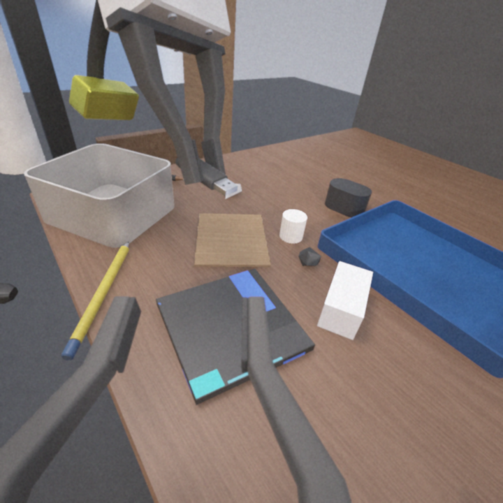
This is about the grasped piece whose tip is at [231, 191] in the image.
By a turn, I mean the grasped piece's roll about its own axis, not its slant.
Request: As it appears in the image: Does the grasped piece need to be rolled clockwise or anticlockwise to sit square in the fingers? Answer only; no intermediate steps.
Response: Clockwise
